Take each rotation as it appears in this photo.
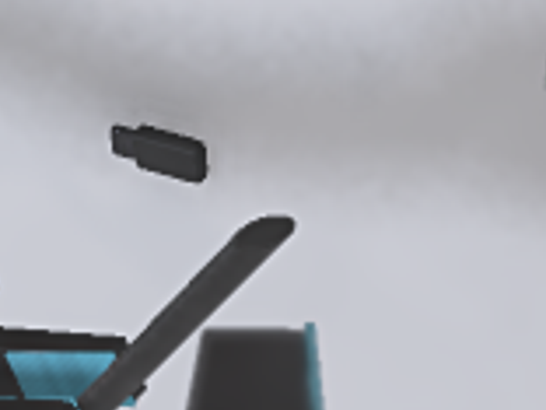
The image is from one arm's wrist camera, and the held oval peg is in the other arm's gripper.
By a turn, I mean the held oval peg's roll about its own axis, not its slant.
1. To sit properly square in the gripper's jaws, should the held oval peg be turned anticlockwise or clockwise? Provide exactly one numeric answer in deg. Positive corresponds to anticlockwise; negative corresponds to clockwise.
19.9
